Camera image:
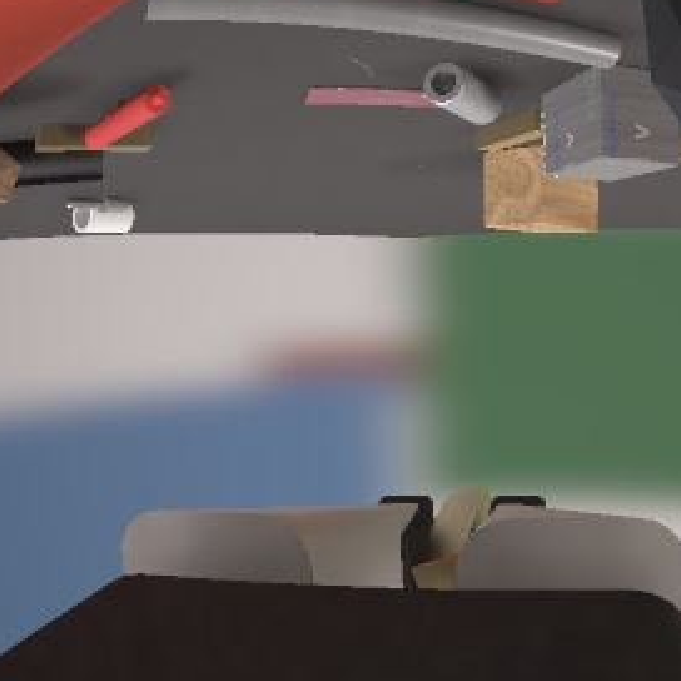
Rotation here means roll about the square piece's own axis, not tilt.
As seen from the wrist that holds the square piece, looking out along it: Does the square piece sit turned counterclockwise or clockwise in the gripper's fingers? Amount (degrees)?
Counterclockwise, 17.8 degrees

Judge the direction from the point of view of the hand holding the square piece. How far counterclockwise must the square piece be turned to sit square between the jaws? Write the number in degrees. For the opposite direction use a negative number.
-17.8
